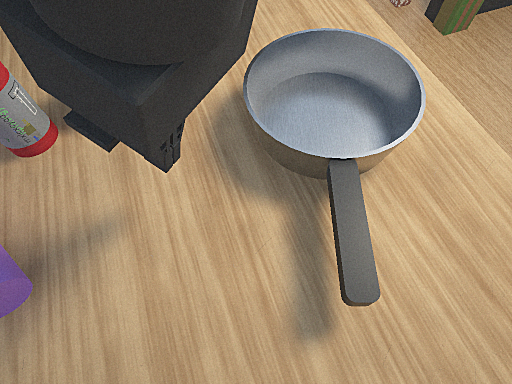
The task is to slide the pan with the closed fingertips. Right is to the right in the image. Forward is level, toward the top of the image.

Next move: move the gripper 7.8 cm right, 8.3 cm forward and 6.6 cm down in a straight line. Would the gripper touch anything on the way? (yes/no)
yes
